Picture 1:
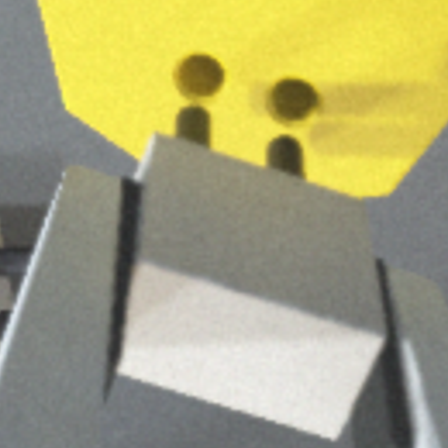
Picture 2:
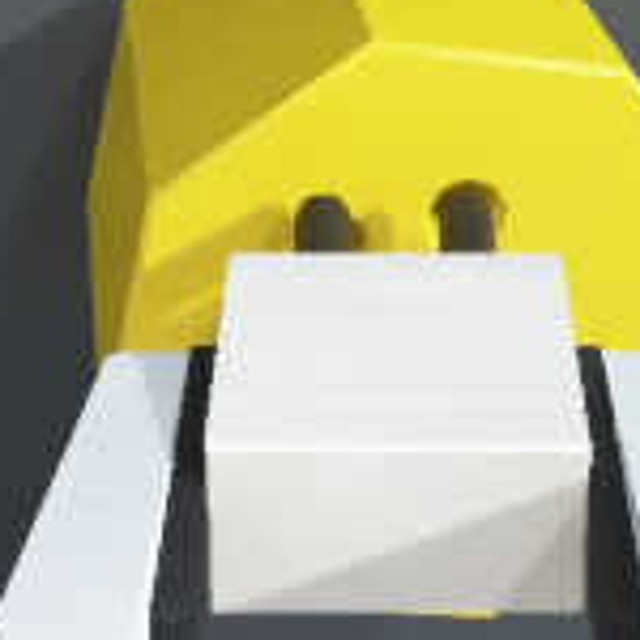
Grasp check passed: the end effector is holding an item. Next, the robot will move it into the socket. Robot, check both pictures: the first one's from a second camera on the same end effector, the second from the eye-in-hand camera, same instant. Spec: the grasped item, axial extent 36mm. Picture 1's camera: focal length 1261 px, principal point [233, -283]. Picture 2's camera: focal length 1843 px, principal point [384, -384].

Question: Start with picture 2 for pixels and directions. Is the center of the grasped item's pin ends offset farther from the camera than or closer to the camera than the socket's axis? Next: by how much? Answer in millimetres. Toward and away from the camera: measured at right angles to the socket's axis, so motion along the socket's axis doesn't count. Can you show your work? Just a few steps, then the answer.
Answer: Picture 2: leading end at [394, 218], socket at [398, 235]
Picture 1: leading end at [239, 136], socket at [247, 90]
Let g be the gap along the axis, d the offset away from picture 2's camera, and s the offset to the right in picture 2
s ≈ 0.1 mm
In picture 2 it looks -1.5 mm out along the axis: 0.55 g + 0.84 d = -1.5
In picture 1 it looks 5.5 mm out along the axis: 0.5 g - 0.84 d + 0.21 s = 5.5
Solving: g = 3.8 mm, d = -4.3 mm
=> 4.3 mm closer
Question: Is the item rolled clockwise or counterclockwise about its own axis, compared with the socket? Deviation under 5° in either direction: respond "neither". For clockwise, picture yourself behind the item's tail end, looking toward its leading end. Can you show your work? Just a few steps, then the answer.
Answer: Across its leading end, its midline runs from [296, 218] to [491, 218]
Matched to the socket, that would run from [298, 233] to [490, 202]
So it's rolled about 10° clockwise
=> Clockwise
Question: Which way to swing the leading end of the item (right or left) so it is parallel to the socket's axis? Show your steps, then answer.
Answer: Leading end at [394, 218]
30 mm back along its center line: [396, 466]
If it were straight, that would be at [476, 451]
The difference has a component of 80.5 px left
At about 14.67 px/mm, that's 80.5 / 14.67 = 5.5 mm
Its tail end leans asin(5.5 / 30) = 11° that way, so its leading end points right
=> Left
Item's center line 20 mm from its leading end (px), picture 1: [240, 242]
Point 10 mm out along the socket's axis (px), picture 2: [422, 302]
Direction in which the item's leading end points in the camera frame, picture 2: [0.00, -0.25, 0.97]
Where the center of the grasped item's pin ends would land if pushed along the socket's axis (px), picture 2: [385, 194]
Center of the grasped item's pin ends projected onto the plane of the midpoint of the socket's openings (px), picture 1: [244, 120]
